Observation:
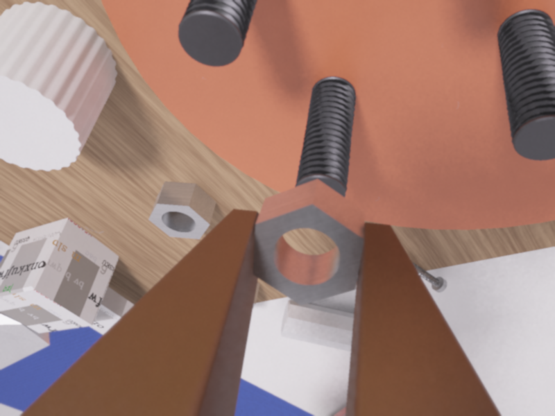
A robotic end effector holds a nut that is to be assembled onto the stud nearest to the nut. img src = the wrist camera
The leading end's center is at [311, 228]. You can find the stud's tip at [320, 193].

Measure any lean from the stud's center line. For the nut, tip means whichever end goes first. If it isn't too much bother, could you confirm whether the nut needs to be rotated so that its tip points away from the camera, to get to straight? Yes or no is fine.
No

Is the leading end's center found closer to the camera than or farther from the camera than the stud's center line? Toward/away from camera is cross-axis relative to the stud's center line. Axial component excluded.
closer
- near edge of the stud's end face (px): [322, 176]
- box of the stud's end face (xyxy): [295, 176, 345, 208]
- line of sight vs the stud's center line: 51°
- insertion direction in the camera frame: [0.15, -0.79, 0.60]

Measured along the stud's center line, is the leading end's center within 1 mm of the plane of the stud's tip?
no
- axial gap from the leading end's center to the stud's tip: 16.3 mm
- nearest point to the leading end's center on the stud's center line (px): [312, 253]
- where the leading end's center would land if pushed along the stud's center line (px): [320, 167]
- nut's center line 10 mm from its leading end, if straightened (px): [305, 272]
